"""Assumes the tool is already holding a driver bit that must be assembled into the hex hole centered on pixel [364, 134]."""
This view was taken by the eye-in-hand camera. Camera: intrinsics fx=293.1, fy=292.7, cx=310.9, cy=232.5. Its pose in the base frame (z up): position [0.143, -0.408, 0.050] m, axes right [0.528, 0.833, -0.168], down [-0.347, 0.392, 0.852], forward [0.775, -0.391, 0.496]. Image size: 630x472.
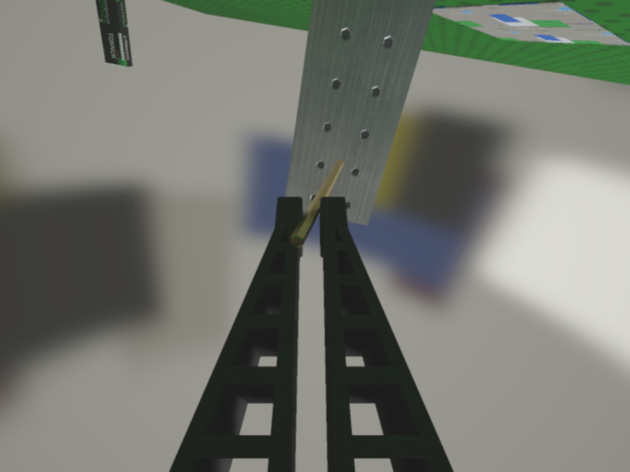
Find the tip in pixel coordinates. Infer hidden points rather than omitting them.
(340, 162)

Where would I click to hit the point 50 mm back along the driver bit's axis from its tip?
(319, 200)

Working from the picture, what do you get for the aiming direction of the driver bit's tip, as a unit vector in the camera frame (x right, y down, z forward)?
[0.23, -0.46, 0.86]

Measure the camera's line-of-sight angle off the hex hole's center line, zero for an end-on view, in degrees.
11°

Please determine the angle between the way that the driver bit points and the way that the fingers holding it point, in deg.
27°

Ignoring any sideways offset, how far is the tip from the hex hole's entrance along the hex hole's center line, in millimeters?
Can't tell exactly from nearly end-on: probably 1 to 17 mm. A look from the side would settle it.

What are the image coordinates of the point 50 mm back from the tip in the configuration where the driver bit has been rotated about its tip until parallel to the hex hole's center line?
(332, 203)

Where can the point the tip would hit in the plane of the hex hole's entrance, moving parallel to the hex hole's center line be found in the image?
(341, 157)

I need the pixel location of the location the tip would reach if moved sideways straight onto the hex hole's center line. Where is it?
(365, 139)

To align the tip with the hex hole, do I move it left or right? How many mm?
right, 11 mm

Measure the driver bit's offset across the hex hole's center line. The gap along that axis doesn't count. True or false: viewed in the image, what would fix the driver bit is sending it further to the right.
True

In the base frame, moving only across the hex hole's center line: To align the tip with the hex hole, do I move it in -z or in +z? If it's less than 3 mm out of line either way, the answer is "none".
-z

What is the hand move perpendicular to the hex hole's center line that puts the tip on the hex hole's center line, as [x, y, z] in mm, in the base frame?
[3.8, 8.3, -13.1]

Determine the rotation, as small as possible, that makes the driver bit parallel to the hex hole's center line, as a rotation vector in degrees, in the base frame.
[0, 0, -5]

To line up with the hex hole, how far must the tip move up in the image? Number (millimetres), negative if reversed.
+11

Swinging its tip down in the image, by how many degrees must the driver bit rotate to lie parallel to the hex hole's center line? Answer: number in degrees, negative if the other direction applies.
-1

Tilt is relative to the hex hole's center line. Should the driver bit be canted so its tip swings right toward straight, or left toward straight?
Left

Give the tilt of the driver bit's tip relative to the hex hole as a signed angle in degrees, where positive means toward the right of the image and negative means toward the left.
+5°

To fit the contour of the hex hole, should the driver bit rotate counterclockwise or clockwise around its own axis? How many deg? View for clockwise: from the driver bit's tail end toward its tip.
Can't tell exactly from this view: somewhere between 30° clockwise and 0°. A closer look or another angle would help.
